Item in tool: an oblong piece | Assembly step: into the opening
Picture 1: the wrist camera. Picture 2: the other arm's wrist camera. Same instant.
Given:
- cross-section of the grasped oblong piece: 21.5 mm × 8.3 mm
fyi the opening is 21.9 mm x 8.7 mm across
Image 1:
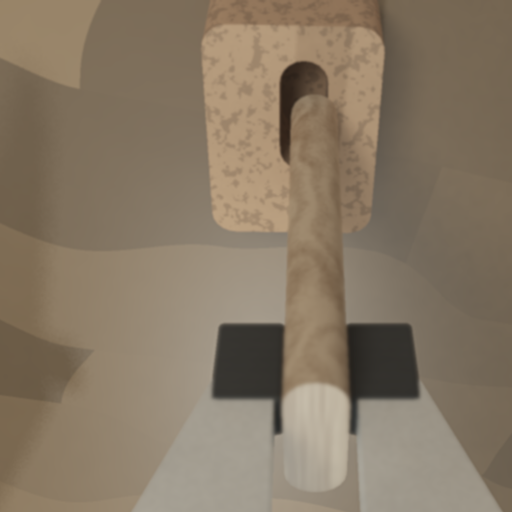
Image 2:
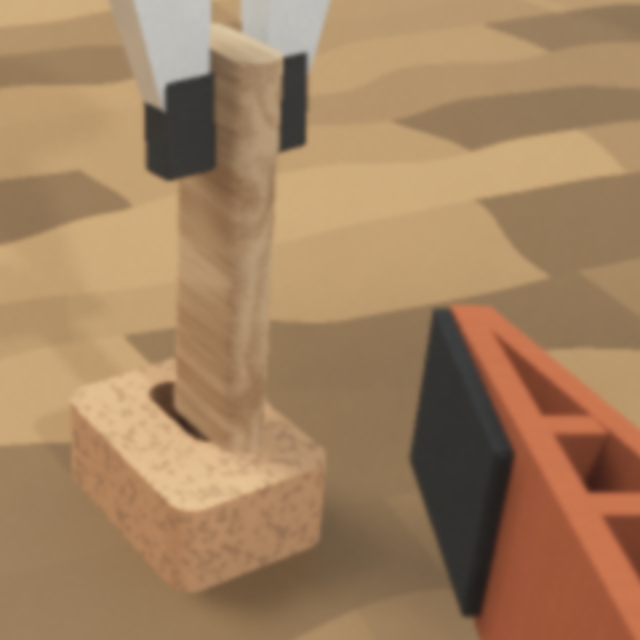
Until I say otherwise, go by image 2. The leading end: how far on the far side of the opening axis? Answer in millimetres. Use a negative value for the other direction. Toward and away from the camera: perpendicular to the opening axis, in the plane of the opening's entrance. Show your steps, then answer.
Image 2: leading end at (217, 423), opening at (190, 411)
Image 1: leading end at (314, 147), opening at (303, 117)
Let g be the gap along the axis, d the offset away from image 2's camera, and s the offset to the right in image 2
s ≈ 5.1 mm
In image 2 it looks -2.1 mm out along the axis: 0.83 g + 0.56 d - 0.01 s = -2.1
In image 1 it looks 5.3 mm out along the axis: 0.49 g - 0.72 d + 0.49 s = 5.3
Solving: g = 0.1 mm, d = -3.8 mm
Answer: -3.8
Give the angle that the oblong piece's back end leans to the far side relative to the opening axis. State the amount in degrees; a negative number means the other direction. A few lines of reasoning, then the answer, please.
If it were straight, the oblong piece would be seen about 56° from end-on
It's seen about 56° from end-on
Its back end leans 56 - 56 = 0°
Answer: 0
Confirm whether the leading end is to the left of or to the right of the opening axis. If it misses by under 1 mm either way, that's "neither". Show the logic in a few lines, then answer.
Leading end at (217, 423), opening at (190, 411)
Gap along the axis ≈ 0.1 mm
Pushed straight in, it lands at (217, 423)
Its miss has a component of 28.1 px right
Scale that way ≈ 5.51 px/mm
Offset = 28.1 / 5.51 = 5.1 mm
Answer: Right
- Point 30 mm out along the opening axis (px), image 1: (302, 214)
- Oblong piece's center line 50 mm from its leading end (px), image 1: (315, 329)
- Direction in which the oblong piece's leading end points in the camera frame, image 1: [0.00, -0.69, 0.72]
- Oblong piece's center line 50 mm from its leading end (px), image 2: (225, 168)
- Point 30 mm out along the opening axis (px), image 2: (192, 266)
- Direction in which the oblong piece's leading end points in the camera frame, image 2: [0.02, 0.87, 0.50]
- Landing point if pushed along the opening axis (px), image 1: (314, 146)
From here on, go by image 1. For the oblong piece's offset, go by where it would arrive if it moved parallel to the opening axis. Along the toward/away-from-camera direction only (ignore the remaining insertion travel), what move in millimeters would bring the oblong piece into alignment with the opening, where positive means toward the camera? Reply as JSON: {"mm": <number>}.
{"mm": 6.1}
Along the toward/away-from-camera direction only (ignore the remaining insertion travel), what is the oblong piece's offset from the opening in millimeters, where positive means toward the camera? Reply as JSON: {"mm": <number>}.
{"mm": -6.1}
